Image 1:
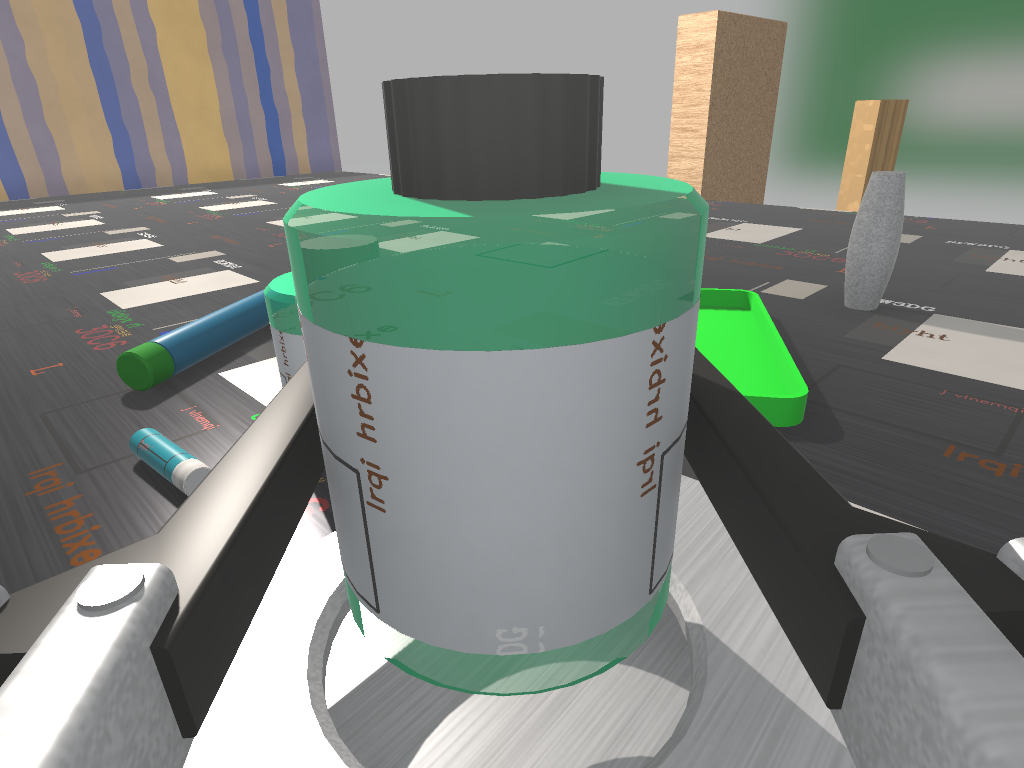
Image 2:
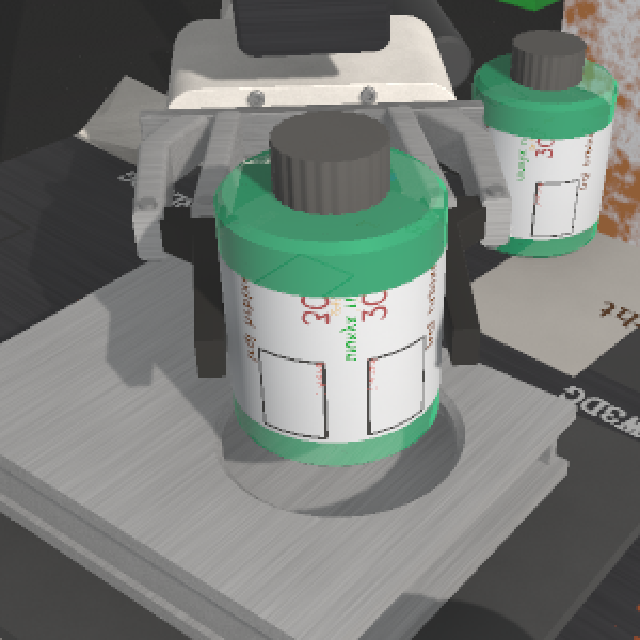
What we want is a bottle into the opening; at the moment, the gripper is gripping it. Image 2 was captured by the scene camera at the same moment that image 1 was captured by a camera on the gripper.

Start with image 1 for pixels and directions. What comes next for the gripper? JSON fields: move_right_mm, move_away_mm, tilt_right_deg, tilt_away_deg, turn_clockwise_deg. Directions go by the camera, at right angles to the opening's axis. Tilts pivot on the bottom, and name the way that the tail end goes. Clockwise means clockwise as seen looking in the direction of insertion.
{"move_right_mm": -0.6, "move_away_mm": -1.6, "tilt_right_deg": 0, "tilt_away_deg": 0, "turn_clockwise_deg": 0}
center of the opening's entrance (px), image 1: [507, 620]
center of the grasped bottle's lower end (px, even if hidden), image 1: [508, 568]
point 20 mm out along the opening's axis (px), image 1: [503, 523]
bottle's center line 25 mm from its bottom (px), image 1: [504, 436]
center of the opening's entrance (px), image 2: [339, 429]
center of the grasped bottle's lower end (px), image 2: [337, 404]
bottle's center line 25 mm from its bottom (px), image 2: [334, 322]
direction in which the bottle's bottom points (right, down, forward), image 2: [-0.01, 0.77, 0.63]
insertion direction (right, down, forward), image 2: [-0.01, 0.77, 0.64]
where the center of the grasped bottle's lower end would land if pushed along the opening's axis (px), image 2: [337, 433]
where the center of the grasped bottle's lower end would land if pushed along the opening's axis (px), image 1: [510, 613]
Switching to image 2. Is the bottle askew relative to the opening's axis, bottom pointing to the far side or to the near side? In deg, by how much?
0.1 deg to the near side
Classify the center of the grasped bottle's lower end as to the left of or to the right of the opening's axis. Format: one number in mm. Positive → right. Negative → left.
-1
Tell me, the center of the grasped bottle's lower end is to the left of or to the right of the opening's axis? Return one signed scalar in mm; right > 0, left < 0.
-1
